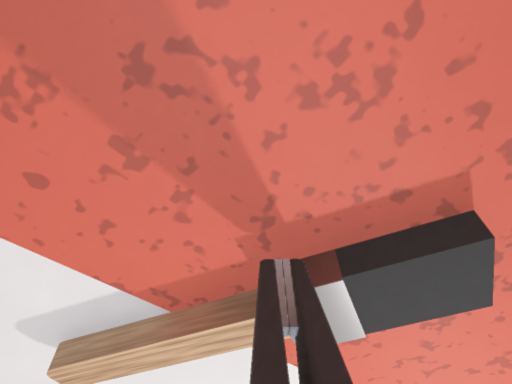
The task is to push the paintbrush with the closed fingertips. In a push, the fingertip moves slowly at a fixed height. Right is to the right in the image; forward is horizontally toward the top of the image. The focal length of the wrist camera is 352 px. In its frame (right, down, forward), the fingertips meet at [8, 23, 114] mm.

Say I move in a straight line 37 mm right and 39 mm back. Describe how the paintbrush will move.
It slides, and turns clockwise by about 25° (seen from above).
